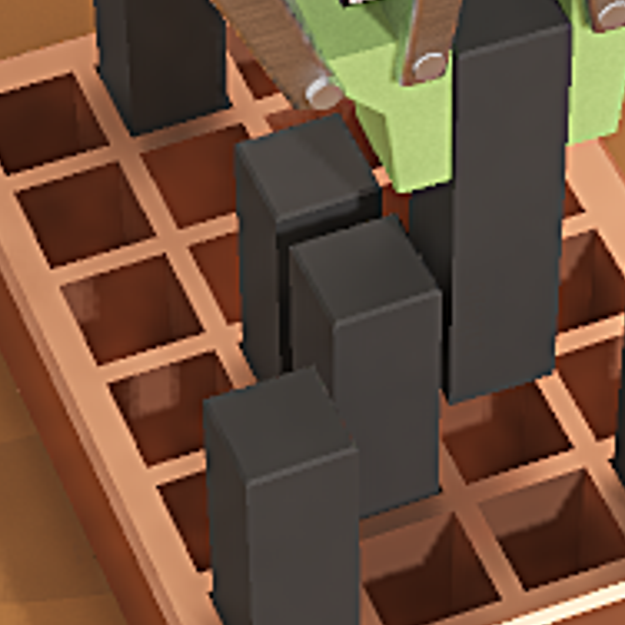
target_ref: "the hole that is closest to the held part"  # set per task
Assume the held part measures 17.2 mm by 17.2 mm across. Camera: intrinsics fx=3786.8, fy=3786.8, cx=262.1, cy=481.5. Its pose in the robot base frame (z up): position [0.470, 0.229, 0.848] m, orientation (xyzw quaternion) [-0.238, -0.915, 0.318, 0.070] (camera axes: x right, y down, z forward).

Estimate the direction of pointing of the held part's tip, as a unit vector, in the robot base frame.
[0.00, 0.00, -1.00]

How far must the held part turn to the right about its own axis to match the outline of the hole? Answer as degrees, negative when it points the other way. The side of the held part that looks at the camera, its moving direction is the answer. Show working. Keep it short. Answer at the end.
Across its tip, its midline runs from (432, 366) to (528, 338)
Matched to the hole, that would run from (433, 367) to (528, 337)
So it's rolled about 2° to the left
Answer: 2

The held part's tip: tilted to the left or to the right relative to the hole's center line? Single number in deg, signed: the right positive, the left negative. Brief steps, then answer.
Tip at (480, 352)
50 mm back along its center line: (488, 127)
If it were straight, that would be at (488, 127)
The difference has a component of 0.0 px to the right
At about 7.0 px/mm, that's 0.0 / 7.0 = 0.0 mm
Its upper end leans asin(0.0 / 50) = 0° that way
Answer: 0

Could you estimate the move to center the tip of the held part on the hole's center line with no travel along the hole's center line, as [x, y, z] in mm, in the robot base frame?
[-2.8, 1.0, 0.0]

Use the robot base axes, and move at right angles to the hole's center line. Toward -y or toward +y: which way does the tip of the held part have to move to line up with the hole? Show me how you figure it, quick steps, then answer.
Move to the right ≈ 2.9 mm, along [-0.84, 0.54, 0.00]
Move away from the viewer ≈ 0.7 mm, along [-0.54, -0.84, 0.00]
y: 2.9 × 0.54 + 0.7 × -0.84 = 1.0 mm
Answer: +y

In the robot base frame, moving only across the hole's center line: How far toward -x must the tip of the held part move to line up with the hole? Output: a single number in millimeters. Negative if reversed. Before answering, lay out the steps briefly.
Move to the right ≈ 2.9 mm, along [-0.84, 0.54, 0.00]
Move away from the viewer ≈ 0.7 mm, along [-0.54, -0.84, 0.00]
x: 2.9 × -0.84 + 0.7 × -0.54 = -2.8 mm
Answer: 2.8

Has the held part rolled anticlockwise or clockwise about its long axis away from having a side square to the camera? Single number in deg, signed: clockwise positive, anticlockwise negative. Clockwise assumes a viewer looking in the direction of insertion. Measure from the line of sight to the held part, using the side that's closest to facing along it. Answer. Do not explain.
-23
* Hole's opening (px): (496, 424)
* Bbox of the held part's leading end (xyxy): [413, 301, 548, 404]
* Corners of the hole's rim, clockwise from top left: (419, 399), (526, 364), (575, 449), (466, 485)
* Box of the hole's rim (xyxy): [419, 364, 575, 485]
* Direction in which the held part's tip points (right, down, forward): [0.02, 0.62, 0.79]
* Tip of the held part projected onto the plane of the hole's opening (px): (478, 427)
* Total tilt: 0°
